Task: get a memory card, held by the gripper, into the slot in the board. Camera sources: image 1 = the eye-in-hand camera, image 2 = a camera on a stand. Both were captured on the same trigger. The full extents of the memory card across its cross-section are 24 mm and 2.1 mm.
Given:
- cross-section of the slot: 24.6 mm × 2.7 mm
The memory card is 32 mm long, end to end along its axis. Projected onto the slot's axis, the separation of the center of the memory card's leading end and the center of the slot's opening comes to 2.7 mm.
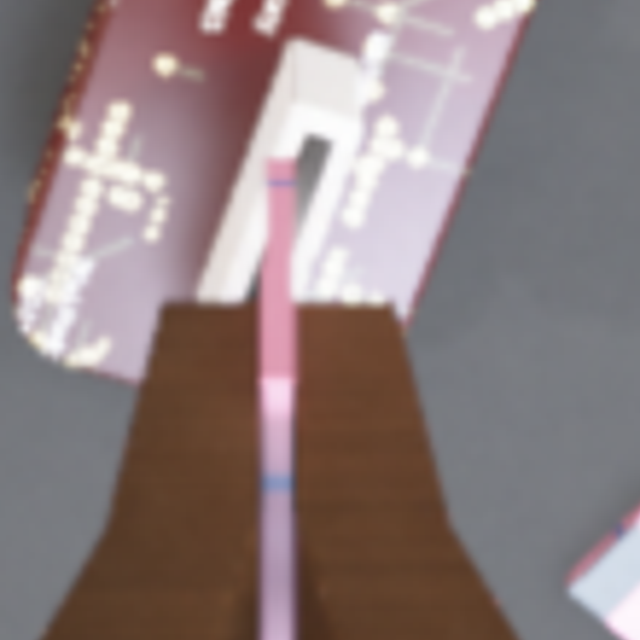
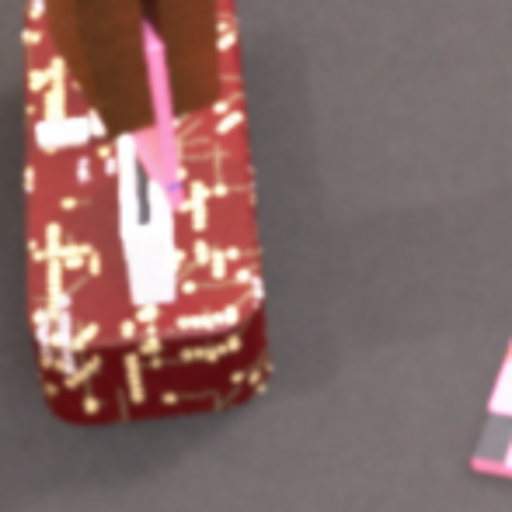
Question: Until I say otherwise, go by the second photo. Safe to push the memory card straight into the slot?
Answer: Not yet. Tilt the memory card's rear end 2.2 degrees away from the camera, pivoting on its leading end. Twist it 19.0 degrees clockwise, as seen from its rear end. Shift the memory card 1 mm left. Then guide it straight in.
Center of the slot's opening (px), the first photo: [269, 273]
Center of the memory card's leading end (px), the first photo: [280, 297]
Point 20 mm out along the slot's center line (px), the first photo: [270, 404]
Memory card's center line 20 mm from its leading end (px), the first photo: [278, 442]
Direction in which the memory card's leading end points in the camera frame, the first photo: [-0.02, -0.30, 0.96]
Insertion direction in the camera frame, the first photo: [-0.03, -0.26, 0.97]
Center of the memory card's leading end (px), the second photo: [145, 154]
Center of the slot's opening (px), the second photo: [140, 167]
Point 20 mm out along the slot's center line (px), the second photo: [125, 65]
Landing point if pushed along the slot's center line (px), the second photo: [147, 168]
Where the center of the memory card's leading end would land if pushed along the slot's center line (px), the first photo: [280, 280]
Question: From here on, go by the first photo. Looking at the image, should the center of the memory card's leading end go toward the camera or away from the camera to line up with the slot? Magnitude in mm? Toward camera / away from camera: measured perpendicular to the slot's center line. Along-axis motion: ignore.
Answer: 1 mm toward
